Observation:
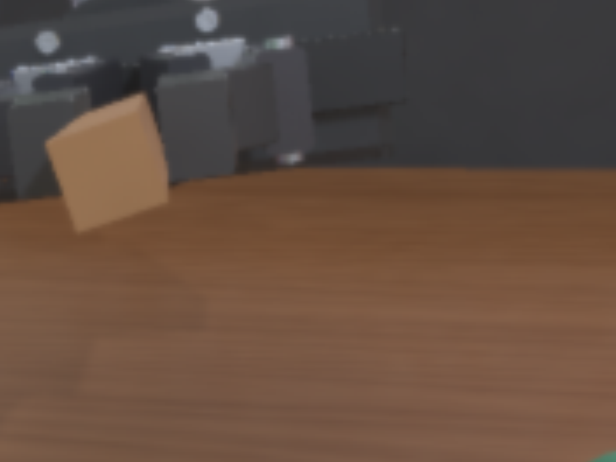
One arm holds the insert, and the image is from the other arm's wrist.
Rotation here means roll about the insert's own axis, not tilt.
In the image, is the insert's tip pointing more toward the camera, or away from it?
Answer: Toward

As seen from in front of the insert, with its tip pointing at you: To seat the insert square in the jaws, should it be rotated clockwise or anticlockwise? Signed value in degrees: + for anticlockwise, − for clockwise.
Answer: -12
